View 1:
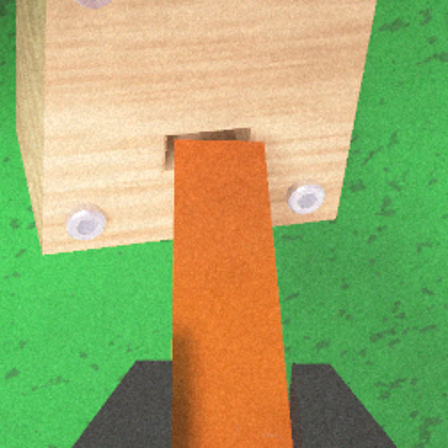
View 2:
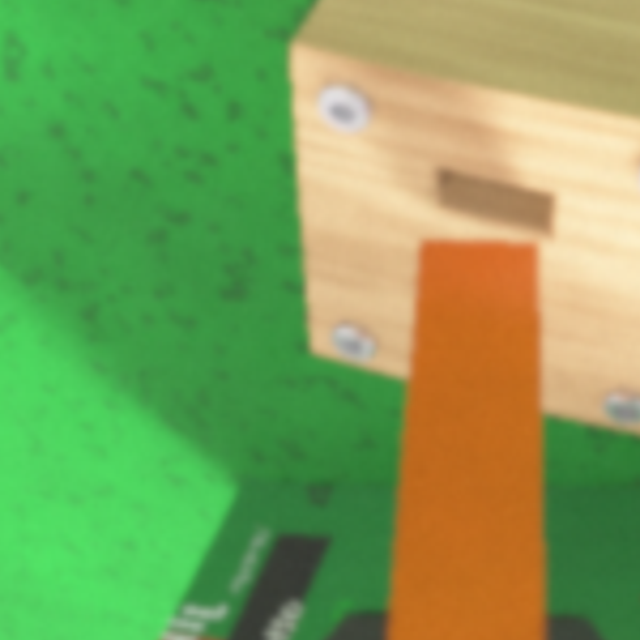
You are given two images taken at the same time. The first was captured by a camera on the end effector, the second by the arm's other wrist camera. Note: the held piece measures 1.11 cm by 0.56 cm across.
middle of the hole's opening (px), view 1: (208, 151)
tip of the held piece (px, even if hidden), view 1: (218, 153)
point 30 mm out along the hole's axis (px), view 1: (283, 327)
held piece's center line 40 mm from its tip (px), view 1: (229, 423)
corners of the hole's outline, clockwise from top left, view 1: (168, 138), (252, 129), (248, 164), (165, 173)
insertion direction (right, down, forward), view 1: [-0.23, -0.51, 0.83]
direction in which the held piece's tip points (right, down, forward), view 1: [0.02, -0.51, 0.86]
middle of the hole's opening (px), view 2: (492, 204)
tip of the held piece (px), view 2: (480, 253)
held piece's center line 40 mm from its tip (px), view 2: (468, 628)
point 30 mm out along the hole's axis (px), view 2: (390, 450)
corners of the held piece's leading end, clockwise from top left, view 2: (429, 239), (531, 240), (531, 267), (431, 266)
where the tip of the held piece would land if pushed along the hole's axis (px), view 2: (492, 224)
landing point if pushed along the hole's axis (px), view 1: (209, 134)
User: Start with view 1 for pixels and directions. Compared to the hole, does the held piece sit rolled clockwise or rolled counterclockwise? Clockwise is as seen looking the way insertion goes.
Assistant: counterclockwise
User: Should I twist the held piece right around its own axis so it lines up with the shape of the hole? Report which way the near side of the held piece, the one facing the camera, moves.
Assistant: yes
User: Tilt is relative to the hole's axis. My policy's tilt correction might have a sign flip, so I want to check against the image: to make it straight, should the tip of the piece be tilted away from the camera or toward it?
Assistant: The tip should be tilted toward the camera.
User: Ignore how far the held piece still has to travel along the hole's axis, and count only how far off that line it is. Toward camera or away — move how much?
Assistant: 2.8 mm away from the camera.
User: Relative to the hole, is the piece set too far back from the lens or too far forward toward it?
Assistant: Too far forward toward the lens, 2.8 mm.
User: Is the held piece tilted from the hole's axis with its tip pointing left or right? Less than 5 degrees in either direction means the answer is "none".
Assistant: right
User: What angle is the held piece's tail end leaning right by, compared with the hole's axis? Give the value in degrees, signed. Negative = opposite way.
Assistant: -14
